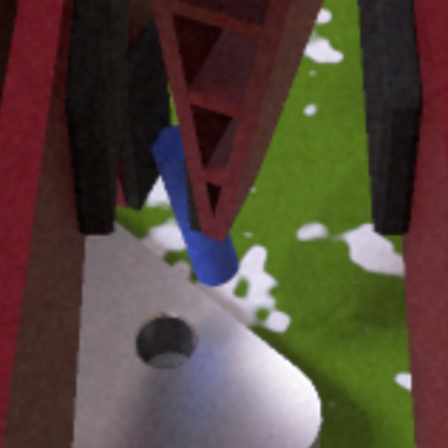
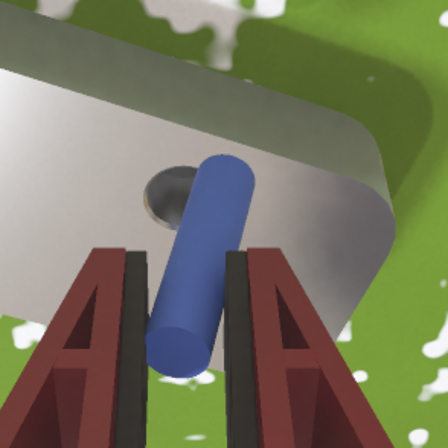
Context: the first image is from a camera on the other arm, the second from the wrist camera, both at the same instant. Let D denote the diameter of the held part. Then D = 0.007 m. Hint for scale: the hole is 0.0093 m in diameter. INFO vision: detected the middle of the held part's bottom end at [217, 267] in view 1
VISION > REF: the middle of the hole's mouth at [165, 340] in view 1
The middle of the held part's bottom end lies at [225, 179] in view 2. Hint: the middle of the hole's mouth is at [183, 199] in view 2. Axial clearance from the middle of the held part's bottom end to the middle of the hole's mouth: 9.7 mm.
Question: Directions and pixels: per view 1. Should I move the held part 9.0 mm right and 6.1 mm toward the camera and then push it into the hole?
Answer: No. That move goes the wrong way. Tilt the held part's tail end 10 degrees right and 5 degrees toward the camera, pivoting on its tip. Move the held part 9.0 mm left and 6.1 mm toward the camera. Then push it straight in.

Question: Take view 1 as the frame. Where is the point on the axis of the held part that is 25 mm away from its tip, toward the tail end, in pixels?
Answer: [181, 164]

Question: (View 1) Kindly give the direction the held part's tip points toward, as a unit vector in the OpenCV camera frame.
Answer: [0.20, 0.74, 0.65]

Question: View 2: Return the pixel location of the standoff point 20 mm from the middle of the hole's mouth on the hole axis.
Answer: [182, 300]

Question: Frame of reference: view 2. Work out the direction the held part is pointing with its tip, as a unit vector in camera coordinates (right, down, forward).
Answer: [0.19, -0.68, 0.71]

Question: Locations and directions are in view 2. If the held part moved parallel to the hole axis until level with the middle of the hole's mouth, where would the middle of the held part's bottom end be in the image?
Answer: [223, 134]

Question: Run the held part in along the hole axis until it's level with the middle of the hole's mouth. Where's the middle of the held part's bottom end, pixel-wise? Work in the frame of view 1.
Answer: [219, 301]
